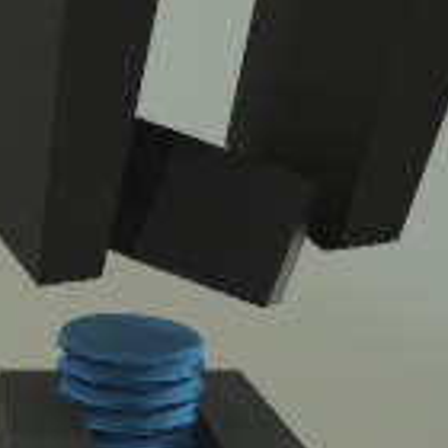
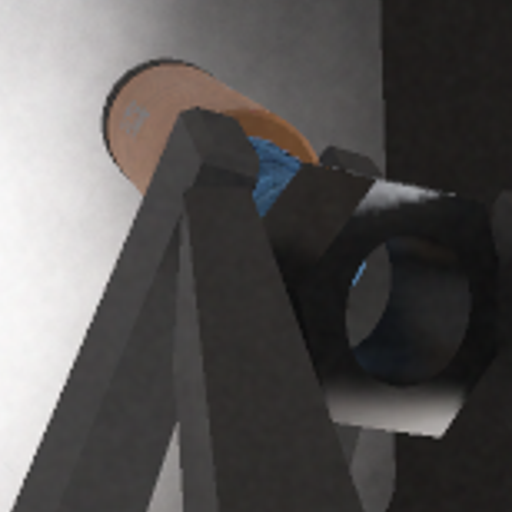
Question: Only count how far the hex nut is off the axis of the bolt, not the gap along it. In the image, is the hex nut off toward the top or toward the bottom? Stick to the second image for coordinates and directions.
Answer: Bottom

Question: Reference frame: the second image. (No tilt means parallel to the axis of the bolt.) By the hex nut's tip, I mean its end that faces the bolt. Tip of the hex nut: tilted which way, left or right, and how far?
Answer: 22° to the left

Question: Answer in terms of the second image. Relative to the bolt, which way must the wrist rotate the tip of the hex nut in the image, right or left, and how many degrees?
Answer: Right, 22 degrees

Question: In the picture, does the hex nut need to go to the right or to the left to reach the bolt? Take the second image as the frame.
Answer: It needs to go to the left.

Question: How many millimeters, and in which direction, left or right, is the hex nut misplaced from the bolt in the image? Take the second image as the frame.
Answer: 1 mm, right

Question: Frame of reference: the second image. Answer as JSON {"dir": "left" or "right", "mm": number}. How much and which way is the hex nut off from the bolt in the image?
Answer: {"dir": "right", "mm": 1}
